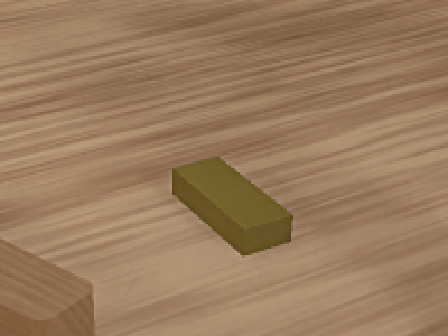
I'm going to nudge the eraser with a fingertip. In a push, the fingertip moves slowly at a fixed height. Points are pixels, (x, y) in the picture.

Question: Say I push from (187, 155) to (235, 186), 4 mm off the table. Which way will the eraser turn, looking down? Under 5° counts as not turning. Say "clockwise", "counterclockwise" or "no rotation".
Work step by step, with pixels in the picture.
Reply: In the picture, it goes mostly right.
The center of mass is at (229, 203).
The push's line passes above the center of mass.
Pushing right, above the center of mass, turns it clockwise.
Answer: clockwise
